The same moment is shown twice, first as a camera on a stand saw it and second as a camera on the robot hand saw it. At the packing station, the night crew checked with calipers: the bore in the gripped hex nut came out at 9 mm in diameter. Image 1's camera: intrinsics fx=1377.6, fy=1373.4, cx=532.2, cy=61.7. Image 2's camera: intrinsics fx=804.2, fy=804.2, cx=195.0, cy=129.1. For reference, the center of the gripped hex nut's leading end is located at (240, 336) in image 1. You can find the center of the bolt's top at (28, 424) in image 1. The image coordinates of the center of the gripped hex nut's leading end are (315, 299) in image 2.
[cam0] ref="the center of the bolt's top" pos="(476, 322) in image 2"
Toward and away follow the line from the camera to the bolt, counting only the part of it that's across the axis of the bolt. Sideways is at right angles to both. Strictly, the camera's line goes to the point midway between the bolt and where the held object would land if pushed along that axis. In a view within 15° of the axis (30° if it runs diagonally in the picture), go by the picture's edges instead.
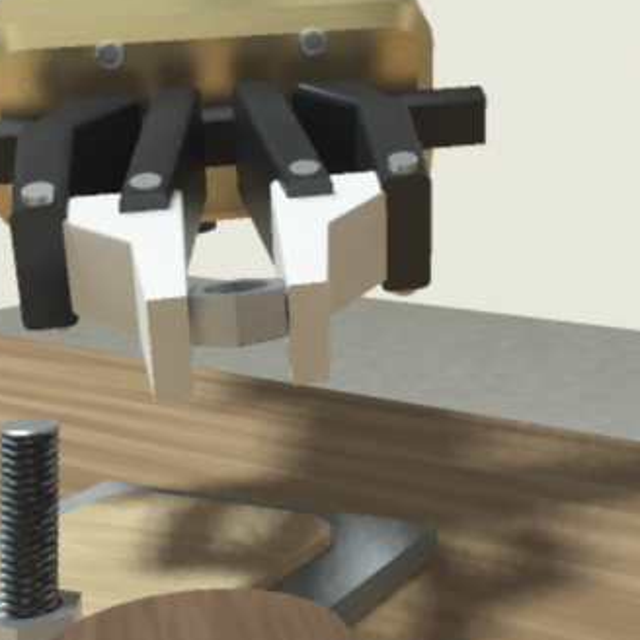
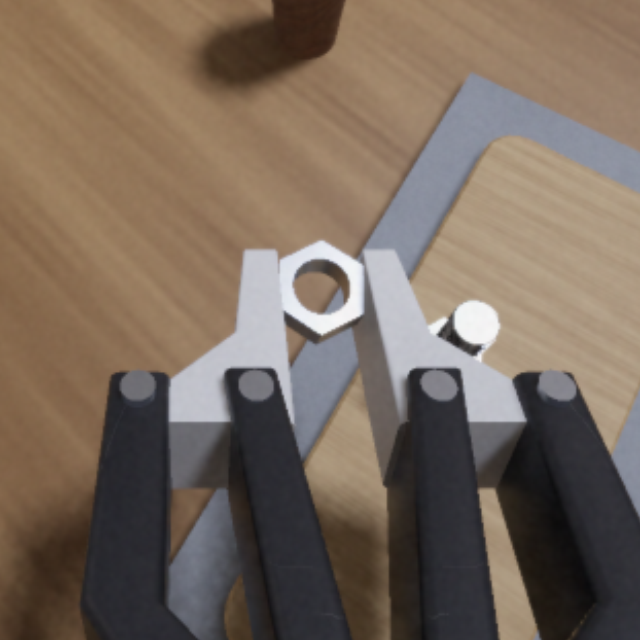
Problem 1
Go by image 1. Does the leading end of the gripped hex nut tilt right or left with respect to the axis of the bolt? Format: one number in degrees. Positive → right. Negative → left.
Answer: 4
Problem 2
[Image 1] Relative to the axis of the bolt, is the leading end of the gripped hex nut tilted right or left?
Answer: Right
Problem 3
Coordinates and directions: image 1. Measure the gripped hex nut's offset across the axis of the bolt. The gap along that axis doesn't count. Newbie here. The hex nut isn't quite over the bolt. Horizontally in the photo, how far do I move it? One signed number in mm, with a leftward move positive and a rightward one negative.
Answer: +27 mm
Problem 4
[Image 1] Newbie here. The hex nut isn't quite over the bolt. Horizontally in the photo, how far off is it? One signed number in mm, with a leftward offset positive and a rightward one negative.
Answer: -27 mm
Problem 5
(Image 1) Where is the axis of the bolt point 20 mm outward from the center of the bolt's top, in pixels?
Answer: (30, 274)
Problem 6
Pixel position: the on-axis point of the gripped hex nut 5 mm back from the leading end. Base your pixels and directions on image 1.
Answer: (237, 300)
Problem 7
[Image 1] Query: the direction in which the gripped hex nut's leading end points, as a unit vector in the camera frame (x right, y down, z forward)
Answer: [0.06, 1.00, 0.02]
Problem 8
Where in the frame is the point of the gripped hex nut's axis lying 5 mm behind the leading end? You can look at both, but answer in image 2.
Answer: (320, 289)
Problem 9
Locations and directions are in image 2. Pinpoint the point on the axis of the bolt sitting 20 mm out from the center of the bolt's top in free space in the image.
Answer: (507, 286)
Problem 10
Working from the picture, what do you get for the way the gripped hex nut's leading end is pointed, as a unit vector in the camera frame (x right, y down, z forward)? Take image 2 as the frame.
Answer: [0.00, 0.47, 0.88]
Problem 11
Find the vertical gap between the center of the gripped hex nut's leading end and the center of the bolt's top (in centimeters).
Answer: 1.1
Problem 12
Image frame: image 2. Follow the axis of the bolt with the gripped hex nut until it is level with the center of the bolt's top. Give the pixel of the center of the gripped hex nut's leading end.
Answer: (312, 317)
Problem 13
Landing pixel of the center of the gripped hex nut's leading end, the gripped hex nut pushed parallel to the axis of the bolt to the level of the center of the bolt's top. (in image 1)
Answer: (239, 415)
